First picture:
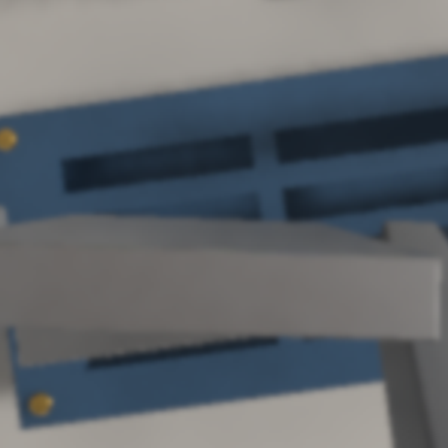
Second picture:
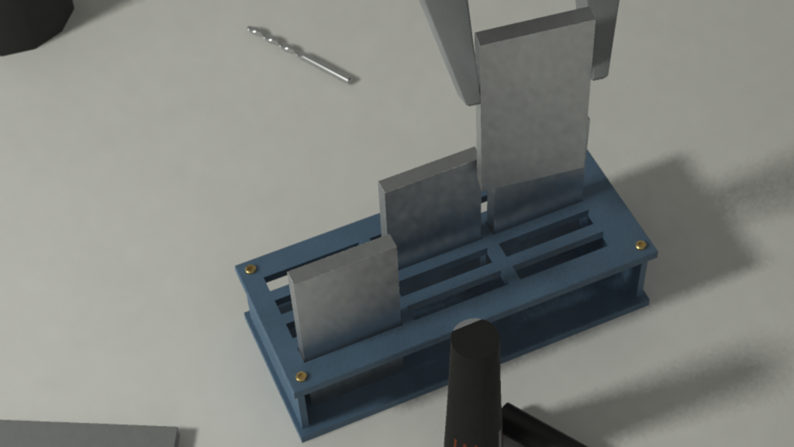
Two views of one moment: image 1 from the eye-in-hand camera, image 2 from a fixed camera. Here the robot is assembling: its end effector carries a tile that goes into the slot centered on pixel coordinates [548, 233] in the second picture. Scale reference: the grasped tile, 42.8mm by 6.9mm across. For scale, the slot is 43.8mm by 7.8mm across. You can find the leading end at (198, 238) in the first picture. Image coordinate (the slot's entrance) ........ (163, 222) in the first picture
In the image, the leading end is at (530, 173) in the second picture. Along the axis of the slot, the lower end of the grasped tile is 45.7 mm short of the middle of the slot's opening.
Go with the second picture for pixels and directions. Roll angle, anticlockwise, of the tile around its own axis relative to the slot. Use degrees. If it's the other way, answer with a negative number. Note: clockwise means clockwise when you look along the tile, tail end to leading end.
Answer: -9.9
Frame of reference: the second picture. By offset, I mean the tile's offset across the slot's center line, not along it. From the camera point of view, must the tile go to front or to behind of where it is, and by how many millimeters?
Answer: To behind, 5.2 mm
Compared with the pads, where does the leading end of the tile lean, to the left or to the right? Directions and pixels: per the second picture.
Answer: Right
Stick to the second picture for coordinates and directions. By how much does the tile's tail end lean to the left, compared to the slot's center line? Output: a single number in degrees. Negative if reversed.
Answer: 0.9
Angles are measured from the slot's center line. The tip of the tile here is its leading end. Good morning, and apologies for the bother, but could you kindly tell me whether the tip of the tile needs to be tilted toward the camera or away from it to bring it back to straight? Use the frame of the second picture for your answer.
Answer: Toward
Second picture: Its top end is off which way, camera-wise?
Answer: Toward the camera.
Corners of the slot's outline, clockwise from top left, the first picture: (64, 218), (258, 191), (263, 226), (68, 253)
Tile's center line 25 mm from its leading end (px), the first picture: (195, 246)
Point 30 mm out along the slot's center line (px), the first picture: (148, 236)
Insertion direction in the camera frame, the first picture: [0.02, 0.02, 1.00]
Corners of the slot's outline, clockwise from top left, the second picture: (498, 243), (588, 209), (597, 222), (506, 257)
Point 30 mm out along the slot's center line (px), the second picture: (551, 189)
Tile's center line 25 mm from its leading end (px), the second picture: (531, 135)
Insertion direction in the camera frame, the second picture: [0.03, 0.61, 0.79]
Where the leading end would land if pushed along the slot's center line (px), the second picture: (526, 241)
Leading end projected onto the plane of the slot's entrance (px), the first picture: (210, 216)
